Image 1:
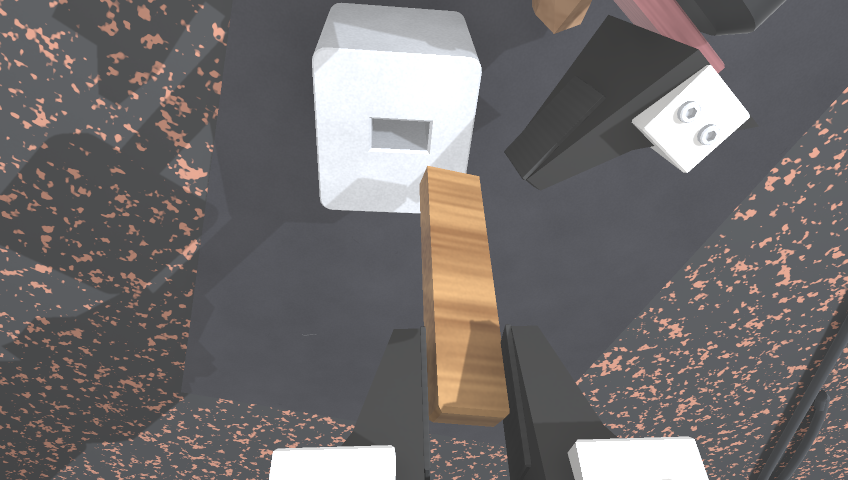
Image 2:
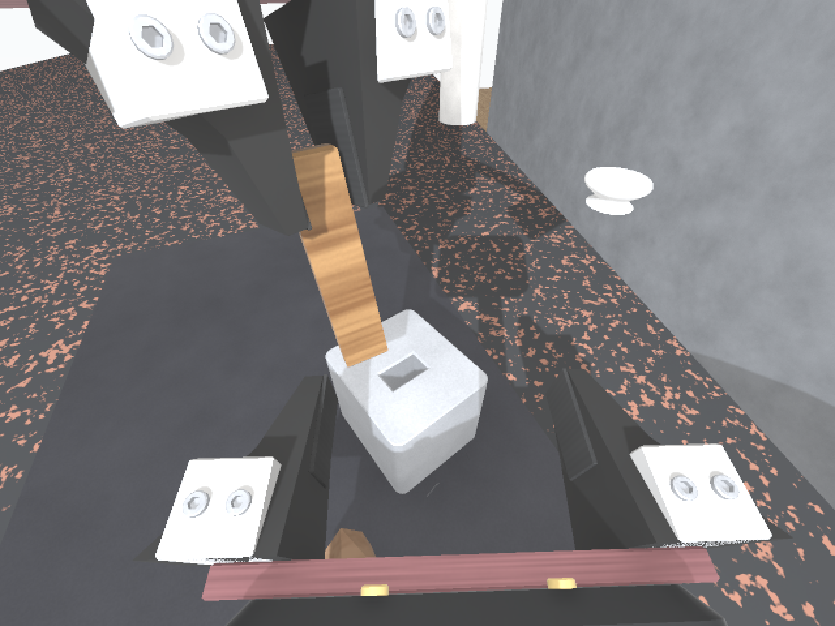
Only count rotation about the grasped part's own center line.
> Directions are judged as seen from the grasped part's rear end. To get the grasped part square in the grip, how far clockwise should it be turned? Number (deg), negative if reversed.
-17
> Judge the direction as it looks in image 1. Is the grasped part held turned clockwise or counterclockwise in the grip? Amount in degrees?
Clockwise, 17°
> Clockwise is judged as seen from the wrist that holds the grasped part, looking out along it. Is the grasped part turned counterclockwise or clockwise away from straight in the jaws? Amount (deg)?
Clockwise, 17°
